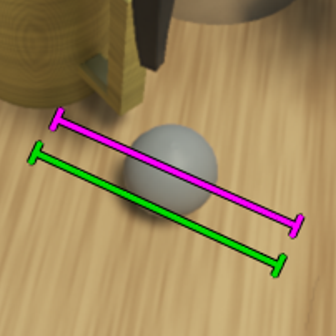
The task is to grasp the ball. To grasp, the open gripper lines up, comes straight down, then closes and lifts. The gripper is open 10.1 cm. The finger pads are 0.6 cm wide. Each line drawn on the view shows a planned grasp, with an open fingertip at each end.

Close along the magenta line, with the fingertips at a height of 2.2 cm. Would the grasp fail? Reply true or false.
false
